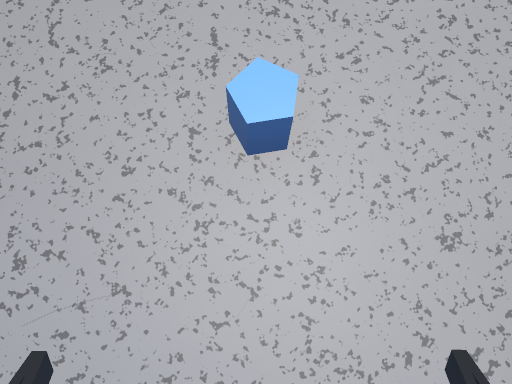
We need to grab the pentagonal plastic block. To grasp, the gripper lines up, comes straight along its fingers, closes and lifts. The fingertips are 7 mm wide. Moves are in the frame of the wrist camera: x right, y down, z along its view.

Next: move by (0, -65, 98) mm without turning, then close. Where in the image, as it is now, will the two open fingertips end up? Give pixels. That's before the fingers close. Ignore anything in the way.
(146, 134) and (360, 134)

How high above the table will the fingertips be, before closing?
38 mm

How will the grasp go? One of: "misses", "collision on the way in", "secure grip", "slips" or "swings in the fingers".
misses
